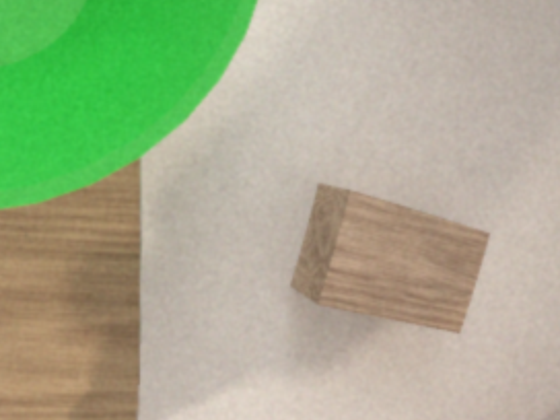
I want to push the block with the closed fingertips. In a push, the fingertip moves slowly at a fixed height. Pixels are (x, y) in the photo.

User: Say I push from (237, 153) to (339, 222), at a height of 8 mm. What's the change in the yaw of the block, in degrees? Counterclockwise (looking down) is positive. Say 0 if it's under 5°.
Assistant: 0
